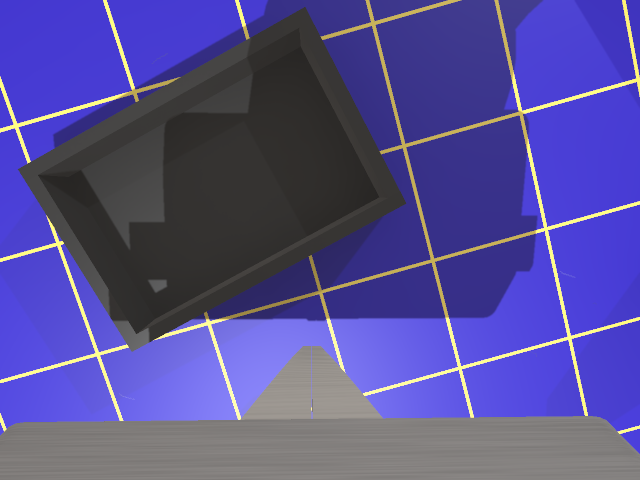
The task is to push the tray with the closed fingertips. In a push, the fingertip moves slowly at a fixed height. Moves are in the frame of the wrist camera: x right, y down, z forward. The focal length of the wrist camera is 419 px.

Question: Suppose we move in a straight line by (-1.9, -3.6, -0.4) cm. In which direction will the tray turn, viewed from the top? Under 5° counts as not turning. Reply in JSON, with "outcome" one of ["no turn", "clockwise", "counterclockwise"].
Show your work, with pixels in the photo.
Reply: The push goes from (311, 351) to (246, 236).
In the photo, it goes mostly up.
The center of mass is at (223, 187). Projected to the push's height, it's at (218, 186).
The push's line passes through the center of mass.
Pushing up, through the center of mass, slides it with almost no turn.
Answer: {"outcome": "no turn"}
